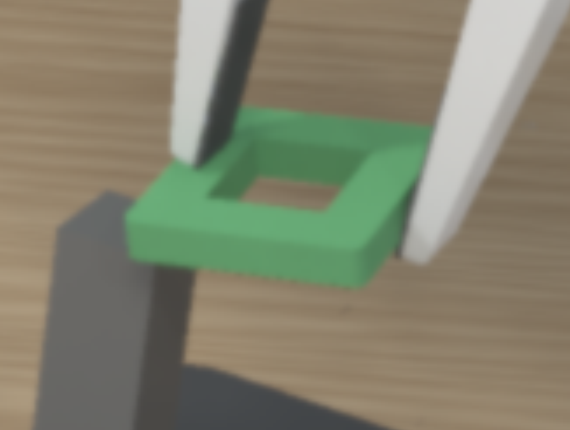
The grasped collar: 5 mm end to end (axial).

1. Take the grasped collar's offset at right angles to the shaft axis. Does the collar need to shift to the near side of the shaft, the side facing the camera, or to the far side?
far
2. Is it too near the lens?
Yes
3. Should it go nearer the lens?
No
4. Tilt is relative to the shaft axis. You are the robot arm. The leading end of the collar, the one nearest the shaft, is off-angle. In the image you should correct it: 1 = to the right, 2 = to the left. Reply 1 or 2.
2
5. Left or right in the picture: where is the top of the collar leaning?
Left
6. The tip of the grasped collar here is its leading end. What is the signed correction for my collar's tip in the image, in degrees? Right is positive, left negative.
-13°
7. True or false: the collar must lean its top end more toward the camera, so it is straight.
False
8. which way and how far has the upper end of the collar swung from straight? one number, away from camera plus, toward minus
-3°
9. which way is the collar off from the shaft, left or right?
right
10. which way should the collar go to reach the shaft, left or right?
left
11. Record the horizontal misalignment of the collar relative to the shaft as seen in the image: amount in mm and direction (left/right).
17 mm right
